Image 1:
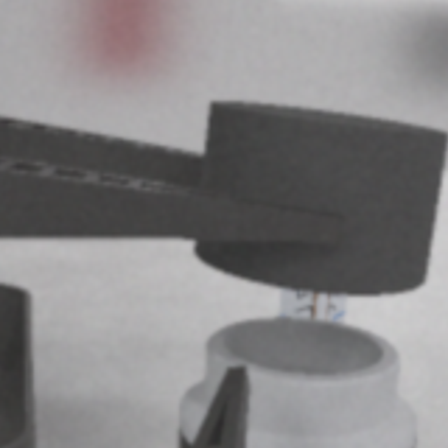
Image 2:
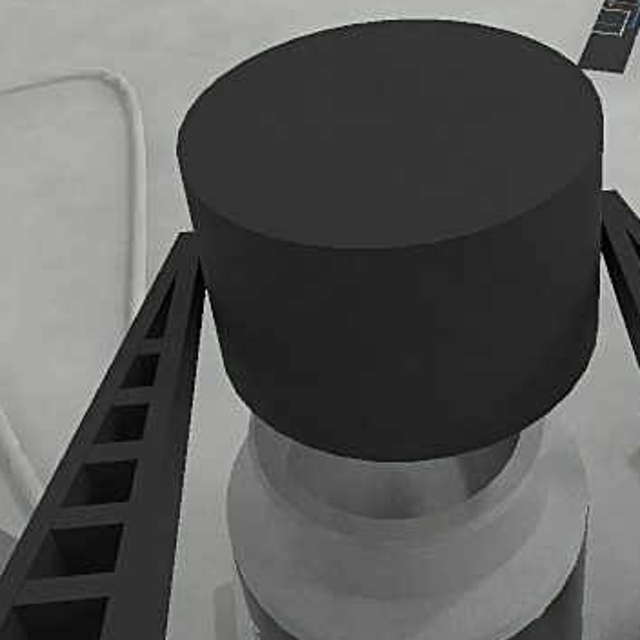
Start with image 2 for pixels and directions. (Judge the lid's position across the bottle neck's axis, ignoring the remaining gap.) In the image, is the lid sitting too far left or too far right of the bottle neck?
Right

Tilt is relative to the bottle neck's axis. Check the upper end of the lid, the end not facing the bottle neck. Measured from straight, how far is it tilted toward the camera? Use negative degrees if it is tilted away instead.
-3°

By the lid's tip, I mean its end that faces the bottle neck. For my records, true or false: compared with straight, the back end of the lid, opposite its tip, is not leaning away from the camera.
False

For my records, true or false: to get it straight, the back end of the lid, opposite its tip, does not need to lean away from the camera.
True
